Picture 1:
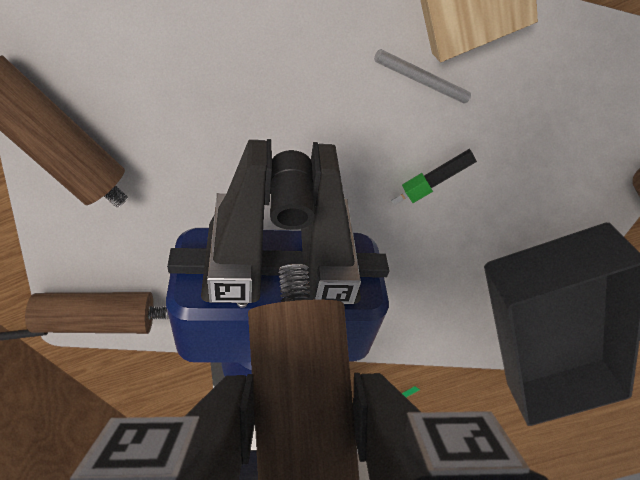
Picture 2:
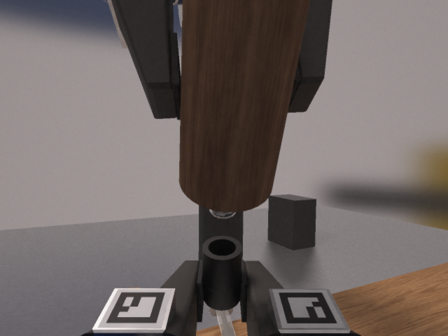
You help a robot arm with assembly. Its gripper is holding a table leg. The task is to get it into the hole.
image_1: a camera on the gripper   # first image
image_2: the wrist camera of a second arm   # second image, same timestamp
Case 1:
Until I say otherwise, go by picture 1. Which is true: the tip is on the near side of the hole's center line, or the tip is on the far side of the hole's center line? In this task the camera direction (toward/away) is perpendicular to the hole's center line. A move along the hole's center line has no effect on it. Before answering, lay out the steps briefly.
Picture 1: tip at [293, 267], hole at [292, 217]
Picture 2: tip at [222, 209], hole at [222, 247]
Let g be the gap along the axis, d the offset away from picture 1's camera, and s the offset to the right in picture 1
s ≈ -0.1 mm
In picture 1 it looks 16.4 mm out along the axis: 0.82 g + 0.57 d = 16.4
In picture 2 it looks 13.0 mm out along the axis: 0.81 g - 0.58 d + 0.06 s = 13.0
Solving: g = 18.1 mm, d = 2.8 mm
=> Far side
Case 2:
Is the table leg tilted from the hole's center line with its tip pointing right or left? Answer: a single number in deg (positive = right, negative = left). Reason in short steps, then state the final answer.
Tip at [293, 267]
50 mm back along its center line: [305, 429]
If it were straight, that would be at [296, 429]
The difference has a component of 8.8 px right
At about 3.51 px/mm, that's 8.8 / 3.51 = 2.5 mm
Its back end leans asin(2.5 / 50) = 3° that way, so its tip points left
=> -3
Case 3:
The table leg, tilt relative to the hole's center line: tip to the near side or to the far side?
Near side
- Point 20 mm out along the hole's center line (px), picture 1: [293, 268]
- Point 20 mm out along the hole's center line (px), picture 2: [222, 200]
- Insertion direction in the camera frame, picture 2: [-0.01, 0.93, 0.37]
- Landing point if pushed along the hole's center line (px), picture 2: [222, 251]
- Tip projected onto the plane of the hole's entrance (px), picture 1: [292, 222]
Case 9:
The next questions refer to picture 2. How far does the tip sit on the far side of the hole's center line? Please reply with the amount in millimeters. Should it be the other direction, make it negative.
-2.8
